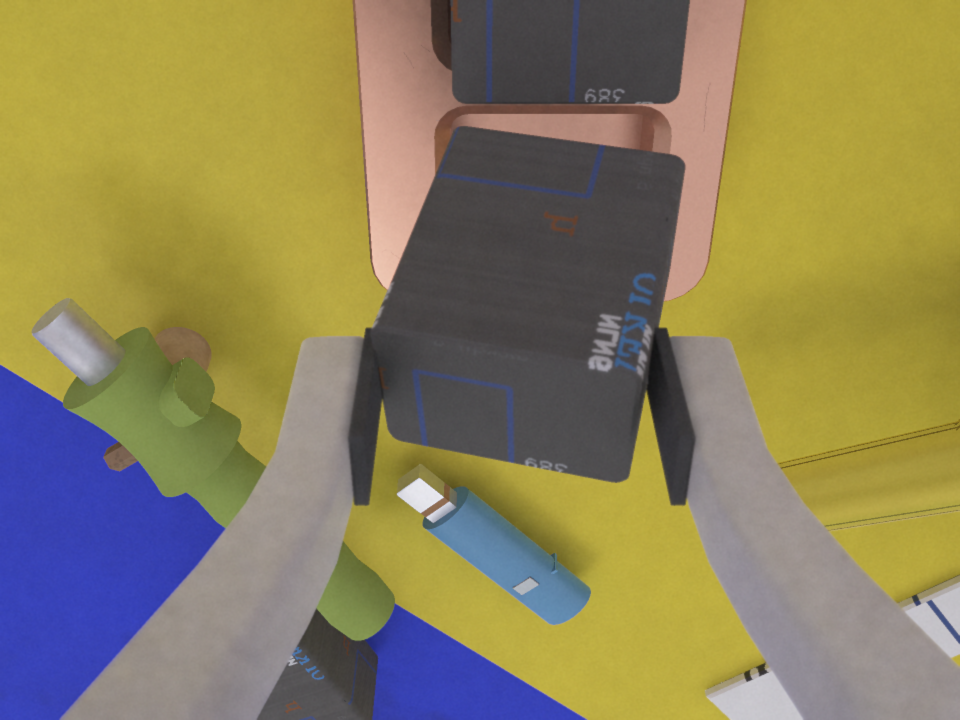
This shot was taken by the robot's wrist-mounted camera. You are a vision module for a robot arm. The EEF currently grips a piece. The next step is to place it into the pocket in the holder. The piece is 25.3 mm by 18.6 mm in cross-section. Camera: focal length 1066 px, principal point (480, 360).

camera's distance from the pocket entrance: 14.6 cm
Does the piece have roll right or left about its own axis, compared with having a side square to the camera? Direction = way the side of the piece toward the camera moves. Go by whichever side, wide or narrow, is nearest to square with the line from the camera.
left
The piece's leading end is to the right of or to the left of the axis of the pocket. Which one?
right
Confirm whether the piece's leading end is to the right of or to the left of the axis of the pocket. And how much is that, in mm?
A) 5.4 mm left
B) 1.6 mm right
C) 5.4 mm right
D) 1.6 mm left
B
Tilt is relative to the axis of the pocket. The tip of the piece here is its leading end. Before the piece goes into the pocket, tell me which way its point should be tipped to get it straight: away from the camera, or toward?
Away
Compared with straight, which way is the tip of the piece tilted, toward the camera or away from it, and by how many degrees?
Toward the camera, 14°
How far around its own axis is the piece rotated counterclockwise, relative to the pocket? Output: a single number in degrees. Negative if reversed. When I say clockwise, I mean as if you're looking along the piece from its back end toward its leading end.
0
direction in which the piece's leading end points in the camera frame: [0.25, -0.76, 0.60]
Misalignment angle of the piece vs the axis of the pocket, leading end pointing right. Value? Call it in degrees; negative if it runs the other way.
17
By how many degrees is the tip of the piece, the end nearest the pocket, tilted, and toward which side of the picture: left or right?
17° to the right
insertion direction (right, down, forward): [0.00, -0.58, 0.81]
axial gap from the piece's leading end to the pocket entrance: 22.5 mm
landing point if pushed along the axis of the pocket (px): (554, 122)
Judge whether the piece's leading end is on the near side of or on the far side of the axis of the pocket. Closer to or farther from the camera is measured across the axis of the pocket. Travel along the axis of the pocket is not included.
near side
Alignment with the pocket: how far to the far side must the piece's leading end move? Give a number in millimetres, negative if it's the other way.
9.8
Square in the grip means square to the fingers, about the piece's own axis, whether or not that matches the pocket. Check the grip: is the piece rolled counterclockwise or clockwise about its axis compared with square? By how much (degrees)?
counterclockwise, 2°
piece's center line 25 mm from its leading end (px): (514, 372)
